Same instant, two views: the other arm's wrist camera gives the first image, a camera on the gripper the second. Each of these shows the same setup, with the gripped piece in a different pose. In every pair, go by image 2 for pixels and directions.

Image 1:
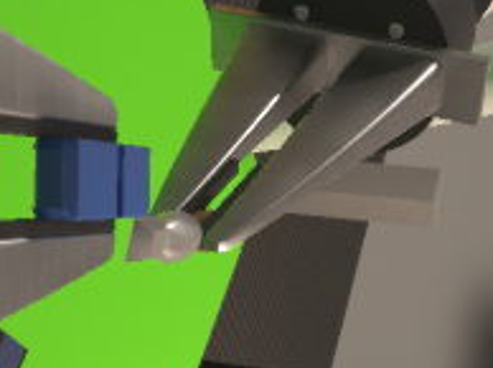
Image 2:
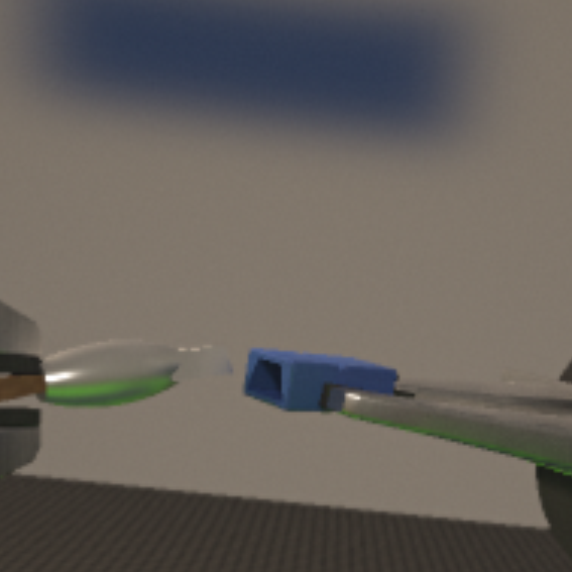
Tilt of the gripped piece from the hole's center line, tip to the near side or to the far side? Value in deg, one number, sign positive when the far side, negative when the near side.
-2

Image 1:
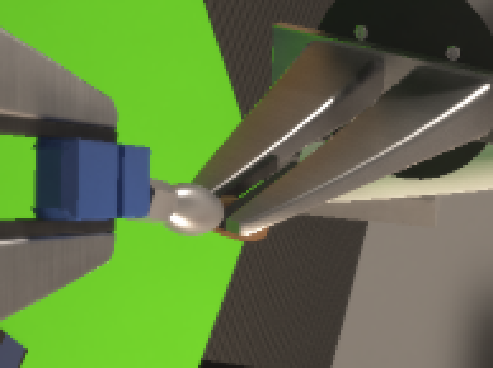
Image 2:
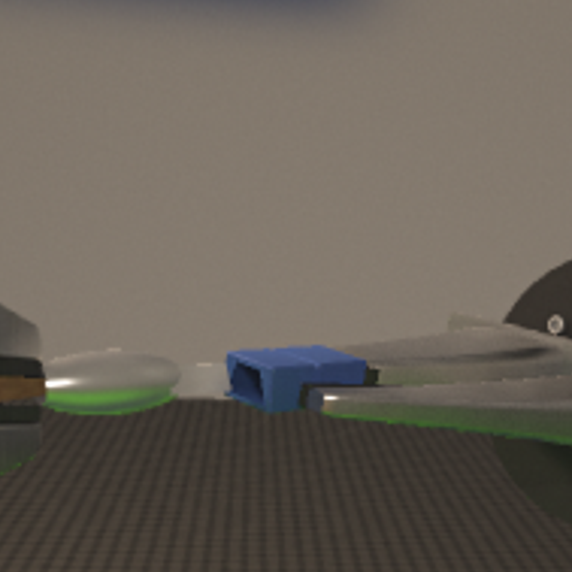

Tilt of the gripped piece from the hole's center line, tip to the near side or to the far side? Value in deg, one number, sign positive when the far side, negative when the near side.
-6

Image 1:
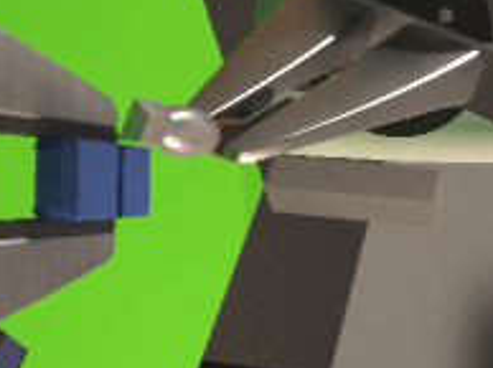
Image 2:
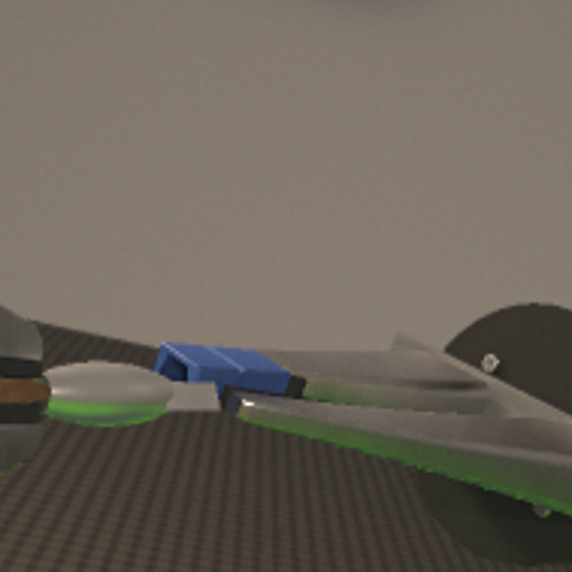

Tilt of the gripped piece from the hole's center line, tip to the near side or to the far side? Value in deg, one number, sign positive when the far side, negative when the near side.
0

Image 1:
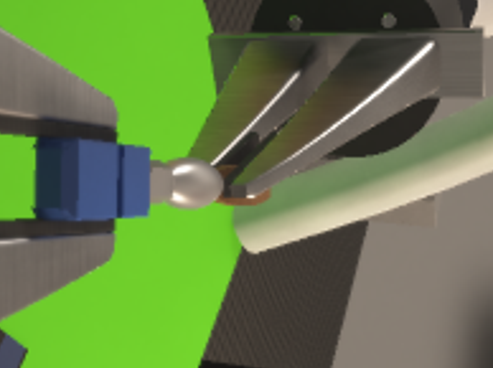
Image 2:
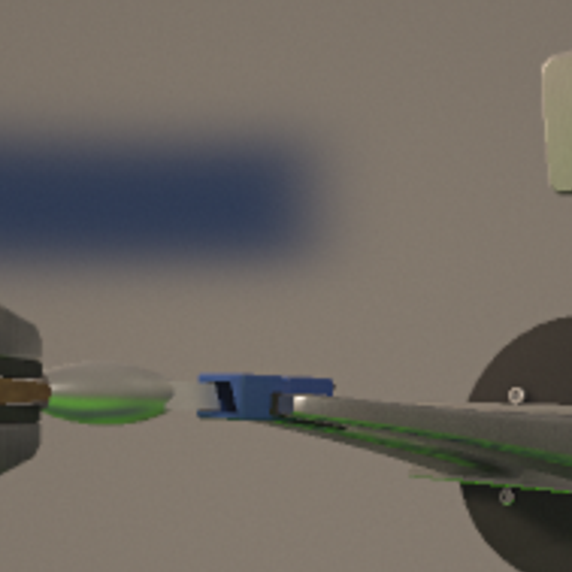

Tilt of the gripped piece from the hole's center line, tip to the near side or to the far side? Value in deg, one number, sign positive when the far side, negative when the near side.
0
